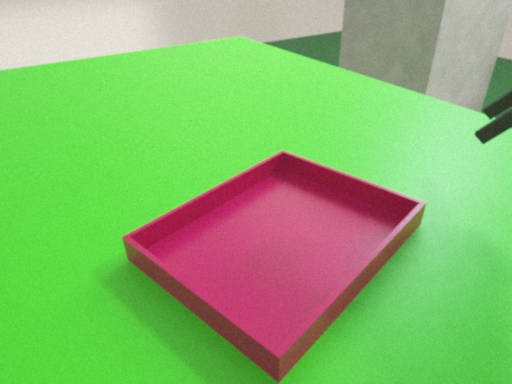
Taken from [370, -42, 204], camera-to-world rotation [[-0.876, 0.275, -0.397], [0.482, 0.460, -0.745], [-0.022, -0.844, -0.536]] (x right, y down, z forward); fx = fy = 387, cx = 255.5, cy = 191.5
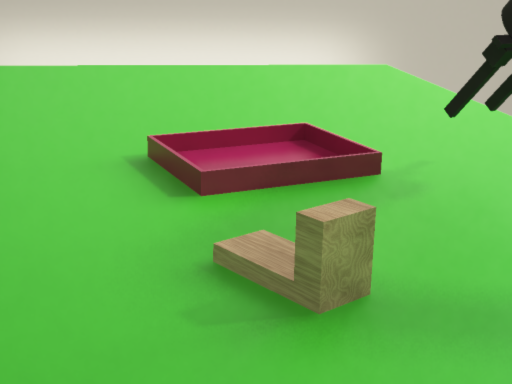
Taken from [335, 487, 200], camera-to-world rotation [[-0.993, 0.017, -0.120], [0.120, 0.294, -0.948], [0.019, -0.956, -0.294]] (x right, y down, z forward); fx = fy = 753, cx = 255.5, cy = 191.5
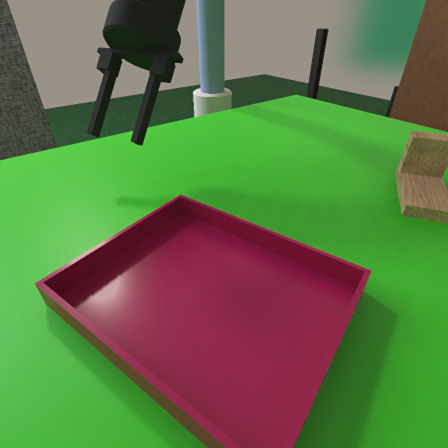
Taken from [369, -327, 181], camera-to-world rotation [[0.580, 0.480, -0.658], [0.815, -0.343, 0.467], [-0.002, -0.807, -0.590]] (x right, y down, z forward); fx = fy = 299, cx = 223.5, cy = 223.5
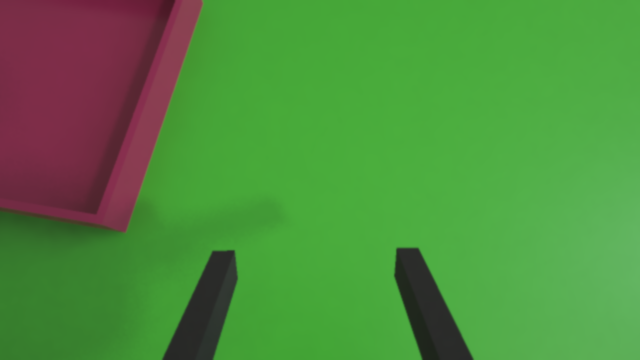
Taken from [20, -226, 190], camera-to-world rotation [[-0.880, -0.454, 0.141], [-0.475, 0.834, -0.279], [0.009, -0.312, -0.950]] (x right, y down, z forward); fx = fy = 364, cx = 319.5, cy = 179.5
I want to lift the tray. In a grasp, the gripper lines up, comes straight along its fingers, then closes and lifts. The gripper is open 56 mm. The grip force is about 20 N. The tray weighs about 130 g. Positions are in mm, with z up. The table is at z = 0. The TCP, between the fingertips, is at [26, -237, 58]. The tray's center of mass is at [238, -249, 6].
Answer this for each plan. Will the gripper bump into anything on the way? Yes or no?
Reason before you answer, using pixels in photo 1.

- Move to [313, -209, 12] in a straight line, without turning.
Path of the gripper's tip: [482, 125] to [215, 299]
Height above the table: 58 mm to 12 mm
After 262 mm, a finger hits the tray at [215, 303].
Answer: Yes
